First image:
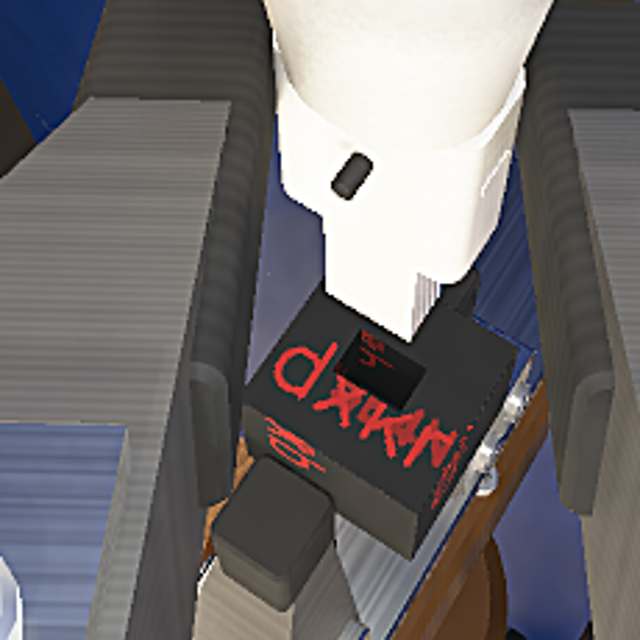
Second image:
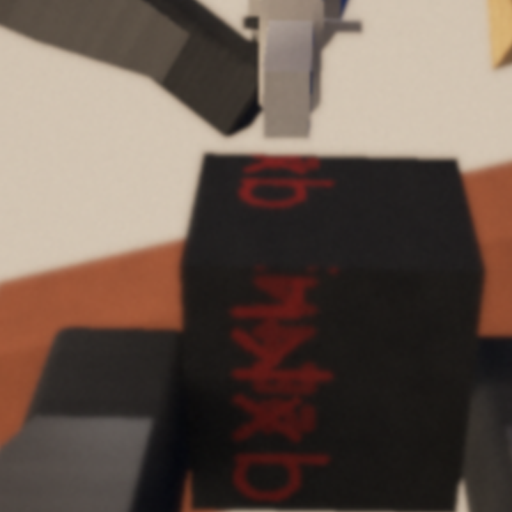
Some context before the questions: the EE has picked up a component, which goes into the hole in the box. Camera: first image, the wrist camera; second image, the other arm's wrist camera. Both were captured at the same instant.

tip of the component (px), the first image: (384, 292)
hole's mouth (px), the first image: (380, 370)
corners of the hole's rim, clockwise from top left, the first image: (360, 328), (427, 369), (400, 413), (332, 370)
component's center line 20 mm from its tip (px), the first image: (391, 164)
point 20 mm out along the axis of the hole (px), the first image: (384, 283)
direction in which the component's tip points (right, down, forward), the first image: [-0.02, 0.57, 0.82]
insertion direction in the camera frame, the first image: [-0.01, 0.57, 0.82]
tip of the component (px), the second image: (286, 105)
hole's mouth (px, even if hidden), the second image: (329, 272)
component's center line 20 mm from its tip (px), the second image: (291, 39)
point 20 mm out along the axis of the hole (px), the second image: (328, 165)
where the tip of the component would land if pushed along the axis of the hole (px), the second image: (277, 245)
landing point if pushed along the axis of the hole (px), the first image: (377, 419)

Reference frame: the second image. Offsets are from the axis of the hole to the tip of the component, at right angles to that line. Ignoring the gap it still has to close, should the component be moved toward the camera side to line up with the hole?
No

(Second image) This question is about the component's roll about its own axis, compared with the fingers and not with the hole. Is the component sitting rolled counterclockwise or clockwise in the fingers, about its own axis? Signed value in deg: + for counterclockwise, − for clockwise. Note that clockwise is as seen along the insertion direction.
-31.4

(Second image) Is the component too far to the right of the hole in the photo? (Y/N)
N
